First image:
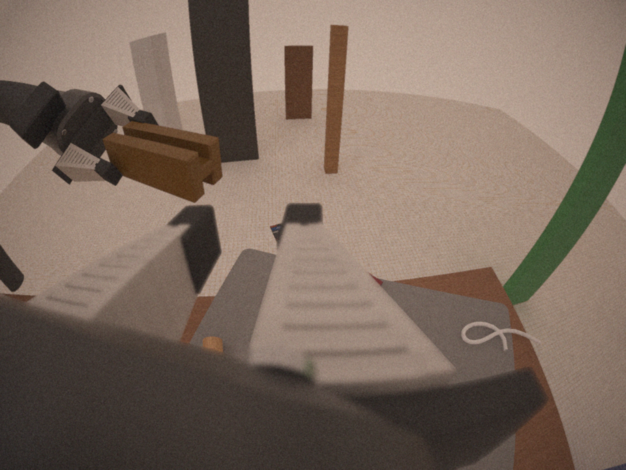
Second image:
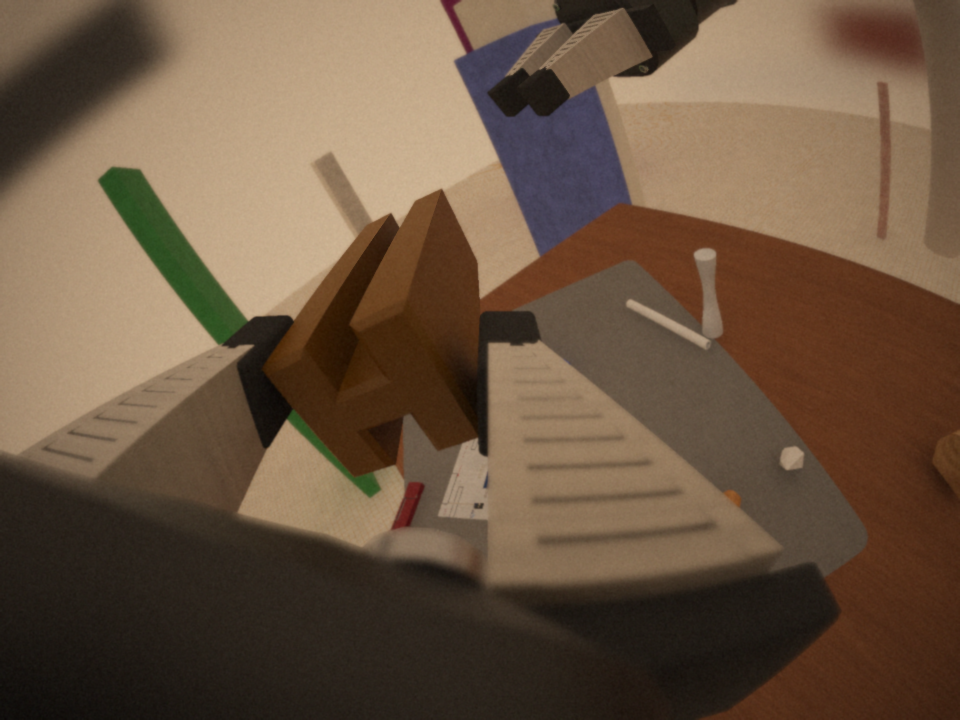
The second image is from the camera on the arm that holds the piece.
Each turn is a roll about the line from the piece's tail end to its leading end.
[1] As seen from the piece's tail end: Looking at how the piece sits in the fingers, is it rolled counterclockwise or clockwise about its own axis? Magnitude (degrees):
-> Counterclockwise, 23°

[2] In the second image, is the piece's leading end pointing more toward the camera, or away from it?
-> Away

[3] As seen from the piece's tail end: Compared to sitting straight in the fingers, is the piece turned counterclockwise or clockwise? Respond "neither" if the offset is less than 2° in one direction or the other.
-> Counterclockwise
